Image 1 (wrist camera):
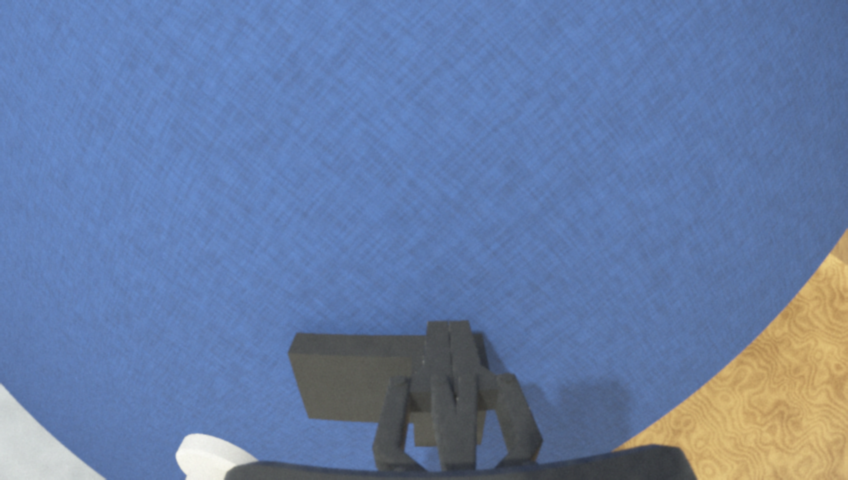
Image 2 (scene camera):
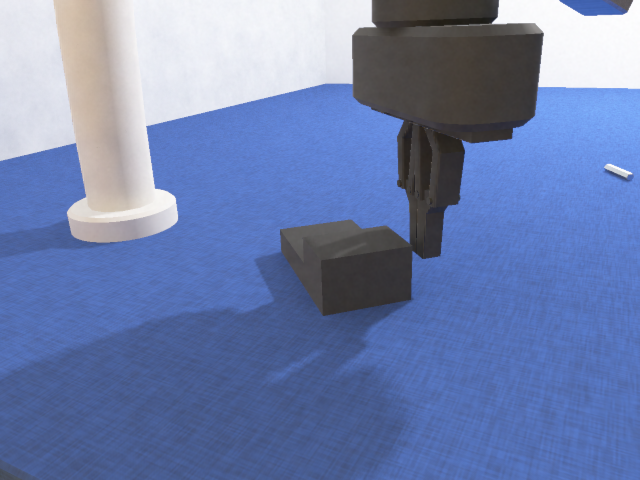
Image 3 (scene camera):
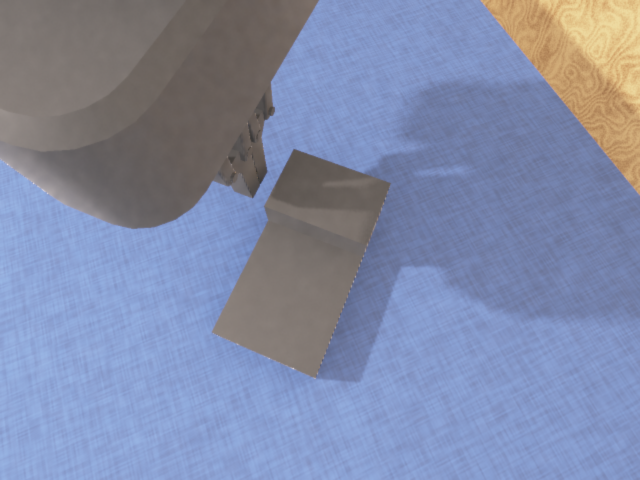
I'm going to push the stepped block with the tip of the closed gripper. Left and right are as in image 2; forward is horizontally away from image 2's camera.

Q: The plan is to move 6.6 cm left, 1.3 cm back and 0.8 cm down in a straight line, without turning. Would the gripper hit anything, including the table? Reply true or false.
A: true
